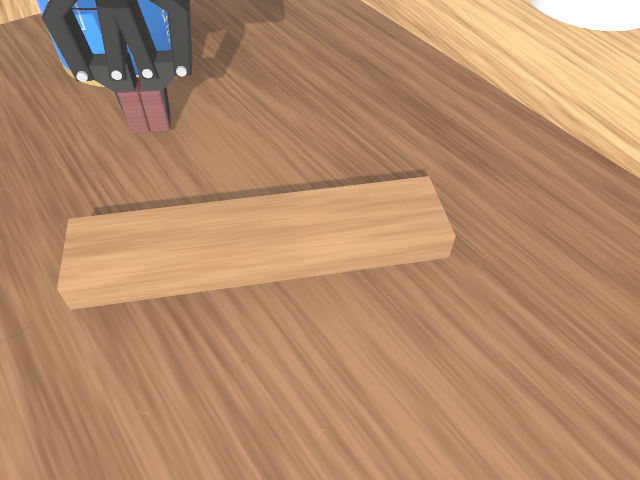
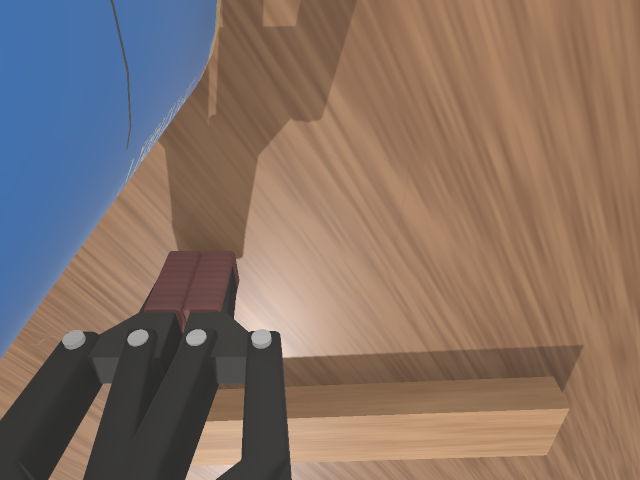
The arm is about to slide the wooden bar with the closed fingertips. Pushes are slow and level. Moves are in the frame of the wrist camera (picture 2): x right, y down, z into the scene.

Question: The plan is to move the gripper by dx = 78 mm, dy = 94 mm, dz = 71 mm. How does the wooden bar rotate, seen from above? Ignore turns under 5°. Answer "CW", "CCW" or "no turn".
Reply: no turn

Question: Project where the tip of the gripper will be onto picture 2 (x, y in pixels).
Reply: [411, 457]

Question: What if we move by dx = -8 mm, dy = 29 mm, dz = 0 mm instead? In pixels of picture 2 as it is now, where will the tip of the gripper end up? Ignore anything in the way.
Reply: [177, 362]
